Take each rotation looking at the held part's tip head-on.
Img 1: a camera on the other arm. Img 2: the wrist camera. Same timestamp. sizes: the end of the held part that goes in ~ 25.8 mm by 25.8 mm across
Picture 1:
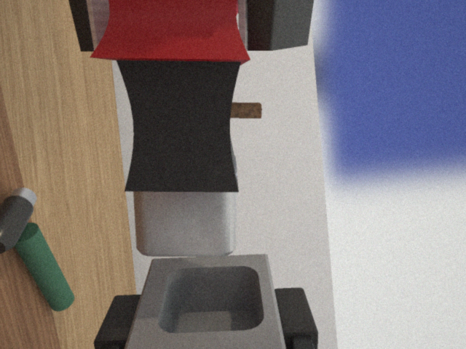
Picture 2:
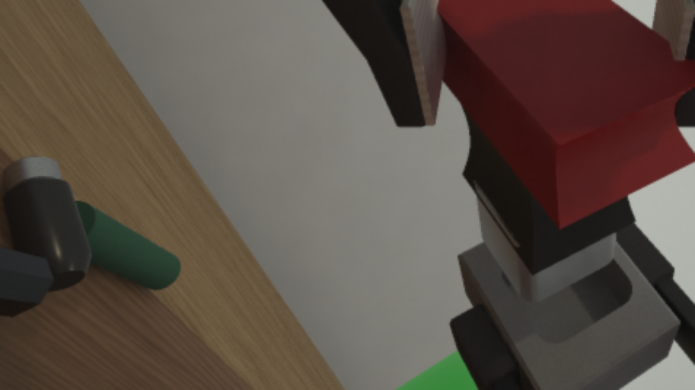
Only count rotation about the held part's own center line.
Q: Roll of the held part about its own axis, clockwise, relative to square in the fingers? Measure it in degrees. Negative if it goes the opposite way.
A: 31.4
